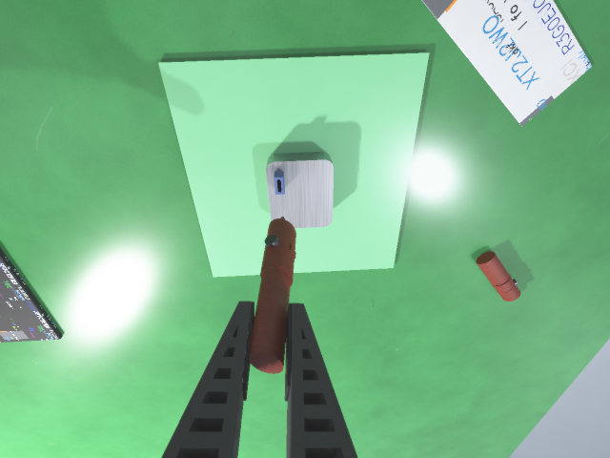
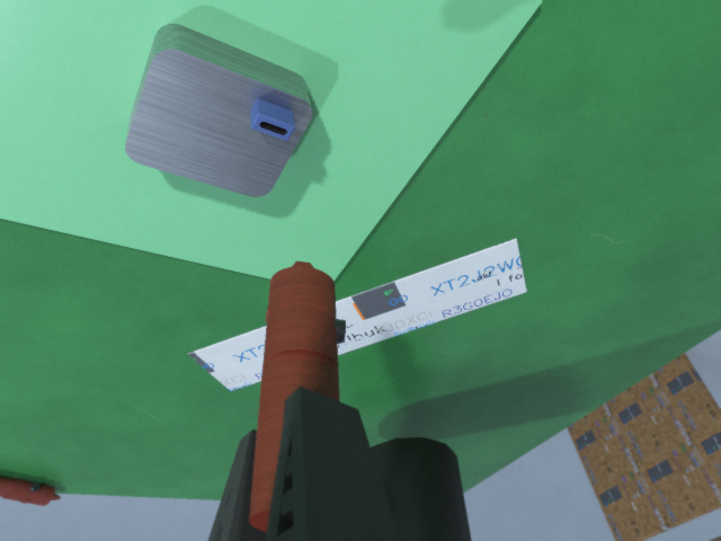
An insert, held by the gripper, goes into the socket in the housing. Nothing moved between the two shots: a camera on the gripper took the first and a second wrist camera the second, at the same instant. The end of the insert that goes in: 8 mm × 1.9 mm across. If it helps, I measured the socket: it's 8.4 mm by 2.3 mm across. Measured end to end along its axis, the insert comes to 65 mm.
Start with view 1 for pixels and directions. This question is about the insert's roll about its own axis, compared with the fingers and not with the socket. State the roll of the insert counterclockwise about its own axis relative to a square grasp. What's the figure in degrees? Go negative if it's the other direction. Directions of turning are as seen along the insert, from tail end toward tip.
25
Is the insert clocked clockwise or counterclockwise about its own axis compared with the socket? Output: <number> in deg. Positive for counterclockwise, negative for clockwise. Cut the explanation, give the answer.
17
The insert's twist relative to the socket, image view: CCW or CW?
CCW
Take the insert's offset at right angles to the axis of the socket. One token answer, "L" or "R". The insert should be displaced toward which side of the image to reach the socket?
L
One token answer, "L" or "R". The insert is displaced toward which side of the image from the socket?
R
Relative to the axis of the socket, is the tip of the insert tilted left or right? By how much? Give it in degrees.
3° right
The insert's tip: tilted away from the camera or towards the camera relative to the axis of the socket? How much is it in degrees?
10° towards
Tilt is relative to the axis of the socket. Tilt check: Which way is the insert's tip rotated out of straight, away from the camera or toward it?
The tip is rotated 10° toward the camera.
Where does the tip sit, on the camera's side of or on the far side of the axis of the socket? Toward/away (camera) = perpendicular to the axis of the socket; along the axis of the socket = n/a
Camera's side
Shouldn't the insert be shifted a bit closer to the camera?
No
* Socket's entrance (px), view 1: (279, 186)
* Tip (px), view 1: (284, 219)
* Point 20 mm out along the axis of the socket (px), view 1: (278, 202)
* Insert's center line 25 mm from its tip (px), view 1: (278, 261)
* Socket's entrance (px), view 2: (273, 128)
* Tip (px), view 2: (303, 263)
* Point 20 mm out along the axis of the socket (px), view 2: (278, 172)
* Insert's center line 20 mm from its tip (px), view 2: (302, 321)
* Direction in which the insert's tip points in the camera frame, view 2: [-0.06, -0.65, 0.76]
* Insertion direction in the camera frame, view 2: [-0.16, -0.75, 0.65]
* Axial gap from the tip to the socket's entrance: 47.8 mm
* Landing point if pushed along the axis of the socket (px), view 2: (287, 145)
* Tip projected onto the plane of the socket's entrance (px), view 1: (285, 176)
